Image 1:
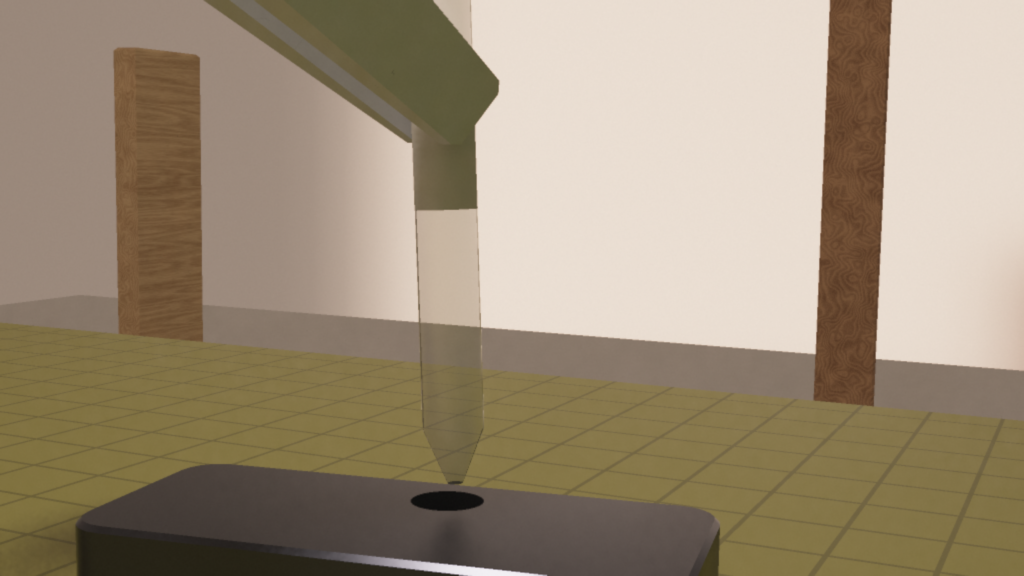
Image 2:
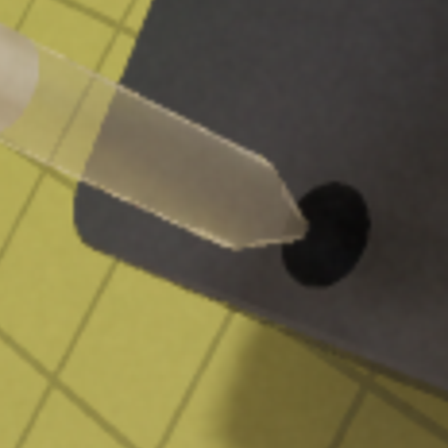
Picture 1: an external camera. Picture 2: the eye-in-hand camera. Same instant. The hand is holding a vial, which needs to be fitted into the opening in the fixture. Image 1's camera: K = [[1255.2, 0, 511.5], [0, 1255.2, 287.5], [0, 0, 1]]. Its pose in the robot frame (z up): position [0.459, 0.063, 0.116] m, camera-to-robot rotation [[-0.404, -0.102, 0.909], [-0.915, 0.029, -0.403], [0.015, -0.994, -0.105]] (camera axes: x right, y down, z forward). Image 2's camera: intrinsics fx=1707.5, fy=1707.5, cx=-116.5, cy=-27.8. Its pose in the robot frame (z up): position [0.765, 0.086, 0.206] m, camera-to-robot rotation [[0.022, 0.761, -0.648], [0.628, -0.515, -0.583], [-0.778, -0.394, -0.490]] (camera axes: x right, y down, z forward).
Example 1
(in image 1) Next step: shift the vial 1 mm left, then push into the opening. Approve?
Not yet. Tilt the vial's rear end 2 deg right, pivoting on its tip. Then make that move, and slide it straight in.
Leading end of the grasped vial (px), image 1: [455, 482]
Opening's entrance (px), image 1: [447, 500]
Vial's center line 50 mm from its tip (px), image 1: [445, 198]
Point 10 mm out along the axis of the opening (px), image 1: [447, 445]
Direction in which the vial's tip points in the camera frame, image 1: [0.03, 1.00, 0.09]
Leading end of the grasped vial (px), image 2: [297, 228]
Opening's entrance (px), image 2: [324, 234]
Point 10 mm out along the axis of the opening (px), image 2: [267, 206]
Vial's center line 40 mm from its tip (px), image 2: [56, 111]
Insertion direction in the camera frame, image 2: [0.78, 0.39, 0.49]
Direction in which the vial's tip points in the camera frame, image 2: [0.76, 0.39, 0.53]
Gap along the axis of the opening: 3 mm
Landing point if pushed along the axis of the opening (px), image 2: [315, 237]
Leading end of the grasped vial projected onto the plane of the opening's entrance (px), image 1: [455, 500]
